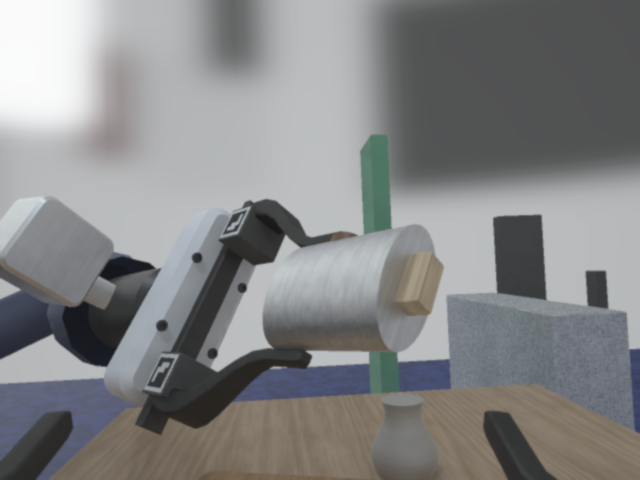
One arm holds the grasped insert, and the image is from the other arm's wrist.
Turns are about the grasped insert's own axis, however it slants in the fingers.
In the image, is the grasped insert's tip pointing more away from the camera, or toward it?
toward
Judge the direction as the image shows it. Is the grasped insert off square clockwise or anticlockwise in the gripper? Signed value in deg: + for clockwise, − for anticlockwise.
4
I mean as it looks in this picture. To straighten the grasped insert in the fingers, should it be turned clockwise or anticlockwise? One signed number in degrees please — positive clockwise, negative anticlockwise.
-4
